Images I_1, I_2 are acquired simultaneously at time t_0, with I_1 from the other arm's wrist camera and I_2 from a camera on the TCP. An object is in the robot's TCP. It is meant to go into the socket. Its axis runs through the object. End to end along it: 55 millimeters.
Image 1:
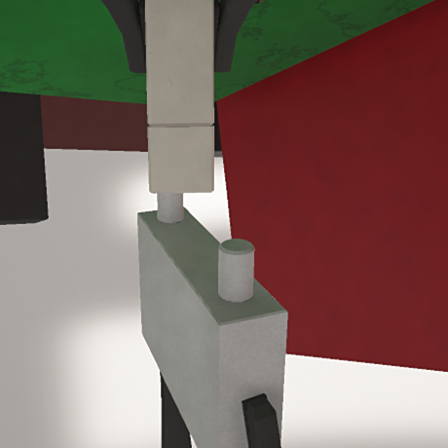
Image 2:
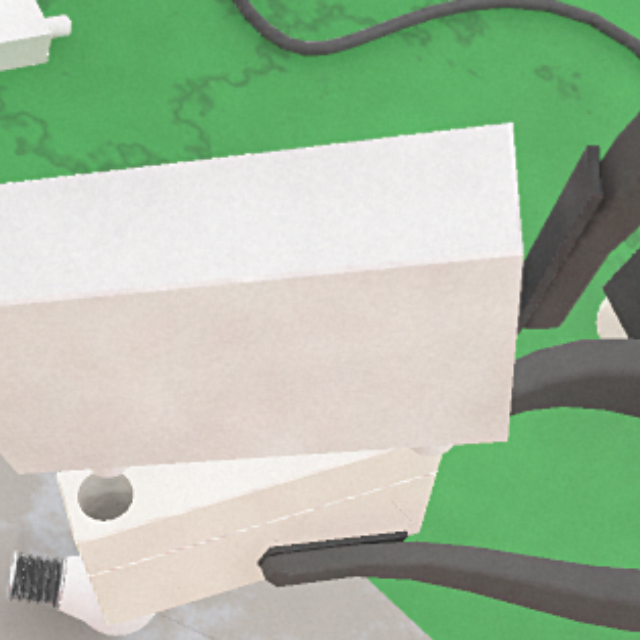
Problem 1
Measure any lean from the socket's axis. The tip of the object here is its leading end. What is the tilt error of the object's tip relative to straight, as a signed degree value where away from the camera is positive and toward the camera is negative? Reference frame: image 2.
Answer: +3°

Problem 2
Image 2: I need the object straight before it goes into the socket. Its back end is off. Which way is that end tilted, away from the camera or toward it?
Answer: Toward the camera.

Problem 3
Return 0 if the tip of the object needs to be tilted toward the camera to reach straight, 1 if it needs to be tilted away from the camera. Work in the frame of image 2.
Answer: 0

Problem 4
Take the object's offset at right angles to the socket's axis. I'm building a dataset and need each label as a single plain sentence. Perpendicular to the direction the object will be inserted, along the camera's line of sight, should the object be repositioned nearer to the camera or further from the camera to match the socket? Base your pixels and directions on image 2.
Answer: It should be repositioned further from the camera.

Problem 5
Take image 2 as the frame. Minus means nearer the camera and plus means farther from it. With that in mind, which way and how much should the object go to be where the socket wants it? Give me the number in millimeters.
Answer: +3.6 mm

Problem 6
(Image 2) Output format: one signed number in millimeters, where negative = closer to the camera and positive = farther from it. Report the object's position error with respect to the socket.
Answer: -3.6

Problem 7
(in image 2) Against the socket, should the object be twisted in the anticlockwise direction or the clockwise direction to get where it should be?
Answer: anticlockwise

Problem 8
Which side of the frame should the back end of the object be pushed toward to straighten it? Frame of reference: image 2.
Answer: Right

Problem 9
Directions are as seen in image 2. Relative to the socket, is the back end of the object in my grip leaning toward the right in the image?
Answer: No

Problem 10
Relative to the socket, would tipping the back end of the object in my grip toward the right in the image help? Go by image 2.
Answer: Yes

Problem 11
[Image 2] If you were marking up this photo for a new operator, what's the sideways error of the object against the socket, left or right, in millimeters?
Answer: Right, 2.2 mm

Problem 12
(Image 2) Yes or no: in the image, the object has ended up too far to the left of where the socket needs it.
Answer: No
